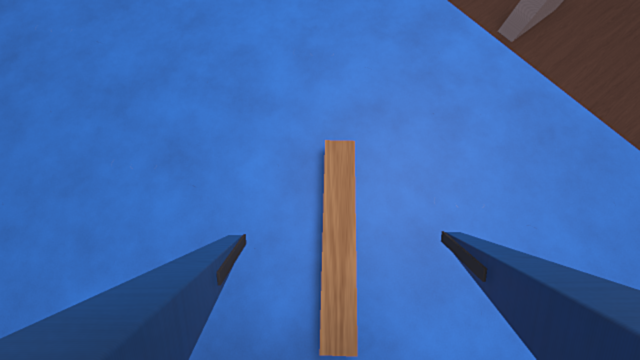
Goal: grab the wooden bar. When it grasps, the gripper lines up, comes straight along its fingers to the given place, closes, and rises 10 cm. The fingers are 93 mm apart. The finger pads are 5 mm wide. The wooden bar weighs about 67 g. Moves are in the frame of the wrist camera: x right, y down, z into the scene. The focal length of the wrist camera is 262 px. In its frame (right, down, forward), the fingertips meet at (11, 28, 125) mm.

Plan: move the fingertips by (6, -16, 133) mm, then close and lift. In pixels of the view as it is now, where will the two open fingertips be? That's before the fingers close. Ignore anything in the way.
(290, 192) and (384, 191)

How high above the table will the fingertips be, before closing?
12 mm

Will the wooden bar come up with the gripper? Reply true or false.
true

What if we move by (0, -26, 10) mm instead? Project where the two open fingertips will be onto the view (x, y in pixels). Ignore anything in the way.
(251, 184) and (431, 181)

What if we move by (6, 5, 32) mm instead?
(270, 236) and (425, 233)
